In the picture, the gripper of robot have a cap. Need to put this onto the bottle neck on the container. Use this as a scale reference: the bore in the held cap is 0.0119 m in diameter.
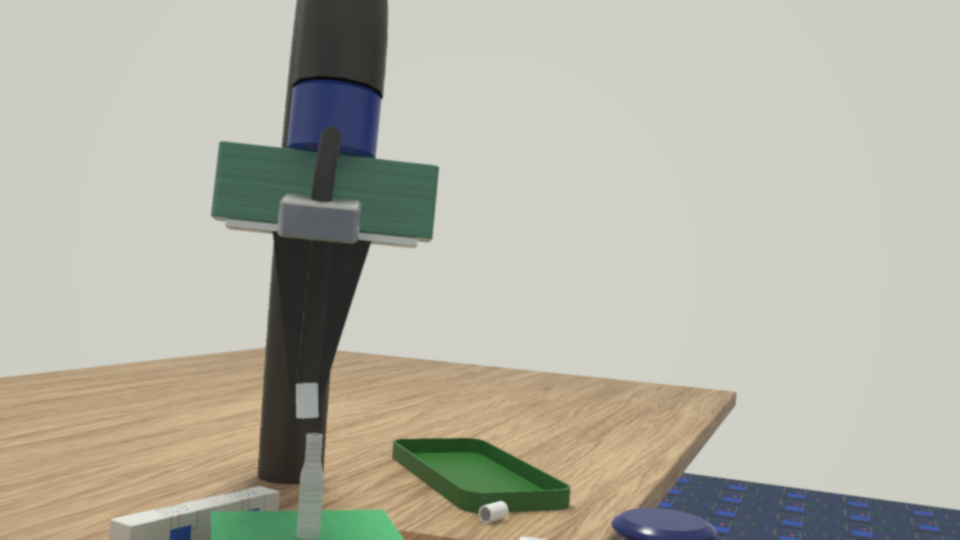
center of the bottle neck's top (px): (314, 434)
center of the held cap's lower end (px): (307, 417)
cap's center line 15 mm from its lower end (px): (307, 395)
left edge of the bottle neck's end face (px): (306, 434)
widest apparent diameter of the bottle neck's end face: 16 px
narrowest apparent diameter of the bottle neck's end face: 3 px
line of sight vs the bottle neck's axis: 79.1°
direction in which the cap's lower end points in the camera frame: [0.03, 1.00, -0.06]
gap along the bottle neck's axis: 11 mm
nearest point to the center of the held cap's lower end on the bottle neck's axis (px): (315, 418)
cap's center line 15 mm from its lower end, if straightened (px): (308, 395)
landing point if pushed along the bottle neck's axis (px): (306, 432)
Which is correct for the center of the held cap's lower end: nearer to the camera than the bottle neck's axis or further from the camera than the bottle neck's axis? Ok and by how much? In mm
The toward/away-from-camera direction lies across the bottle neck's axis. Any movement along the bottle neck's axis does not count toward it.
Can't tell exactly from this view: somewhere between 8 mm nearer and 7 mm further. I'd look again from closer, or from another side.
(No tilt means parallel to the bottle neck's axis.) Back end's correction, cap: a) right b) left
a
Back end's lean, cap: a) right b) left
b
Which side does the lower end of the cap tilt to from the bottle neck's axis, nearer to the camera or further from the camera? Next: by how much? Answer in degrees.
4.9° nearer
